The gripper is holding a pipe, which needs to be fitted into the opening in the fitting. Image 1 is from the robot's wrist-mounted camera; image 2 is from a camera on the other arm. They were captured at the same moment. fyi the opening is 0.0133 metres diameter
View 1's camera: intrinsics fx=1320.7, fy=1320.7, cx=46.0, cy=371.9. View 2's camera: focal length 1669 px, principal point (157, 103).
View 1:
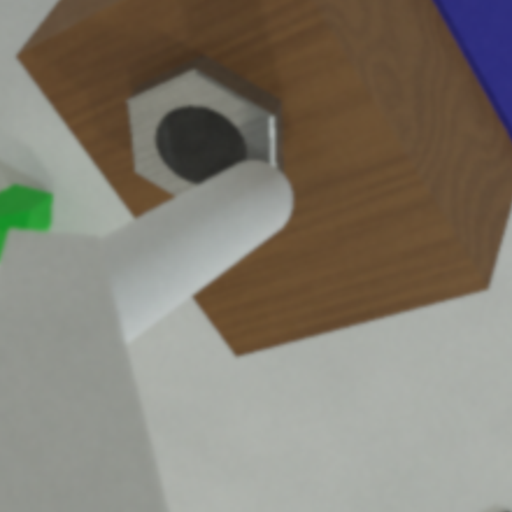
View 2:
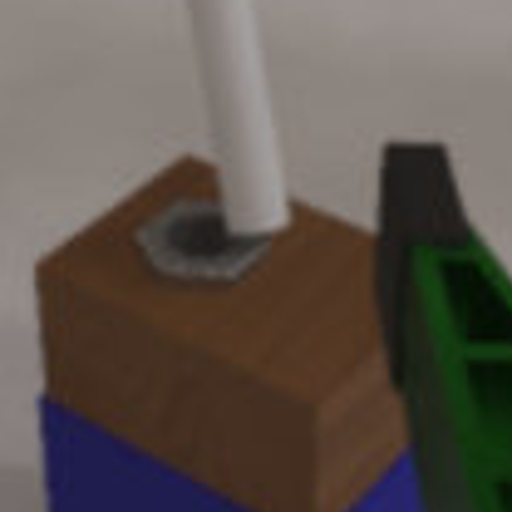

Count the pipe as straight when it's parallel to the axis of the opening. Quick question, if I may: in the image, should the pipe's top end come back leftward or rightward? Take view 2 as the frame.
It should come back 10° rightward.

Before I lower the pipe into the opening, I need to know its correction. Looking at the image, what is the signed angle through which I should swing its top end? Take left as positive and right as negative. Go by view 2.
-10°

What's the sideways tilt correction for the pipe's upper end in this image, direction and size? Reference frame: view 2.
Right, 10°

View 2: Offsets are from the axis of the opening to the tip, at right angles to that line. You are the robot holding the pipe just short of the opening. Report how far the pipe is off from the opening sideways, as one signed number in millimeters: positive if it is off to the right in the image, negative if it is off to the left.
+9.8 mm

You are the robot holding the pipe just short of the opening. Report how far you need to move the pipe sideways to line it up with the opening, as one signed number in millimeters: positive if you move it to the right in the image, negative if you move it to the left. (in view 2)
-9.8 mm

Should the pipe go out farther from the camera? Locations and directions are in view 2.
Yes

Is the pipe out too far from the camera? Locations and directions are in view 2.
No

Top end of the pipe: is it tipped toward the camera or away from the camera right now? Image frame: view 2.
away
